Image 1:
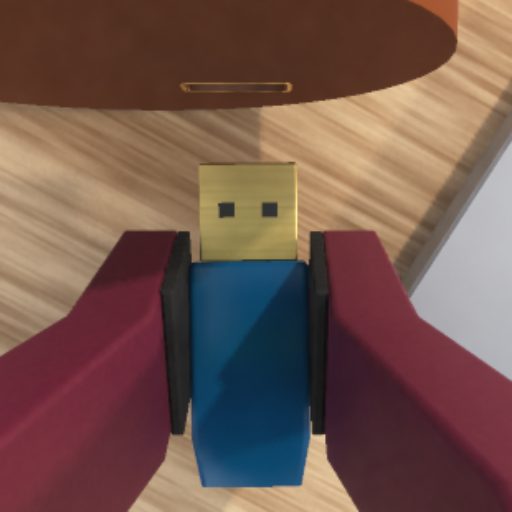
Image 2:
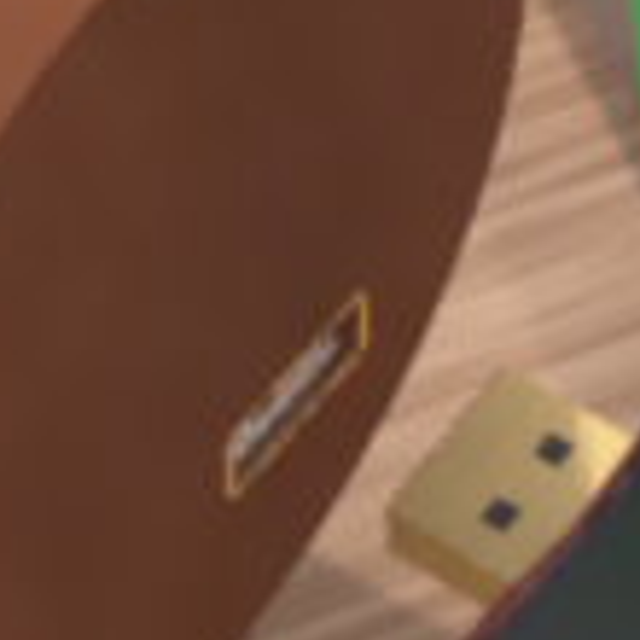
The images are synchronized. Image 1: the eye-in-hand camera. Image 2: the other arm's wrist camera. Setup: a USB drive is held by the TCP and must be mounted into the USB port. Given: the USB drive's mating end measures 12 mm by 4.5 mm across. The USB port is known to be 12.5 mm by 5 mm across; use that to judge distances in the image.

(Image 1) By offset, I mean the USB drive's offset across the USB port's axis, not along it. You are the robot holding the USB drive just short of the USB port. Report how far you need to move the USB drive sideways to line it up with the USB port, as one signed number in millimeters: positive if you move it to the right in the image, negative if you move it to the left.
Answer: -1.4 mm
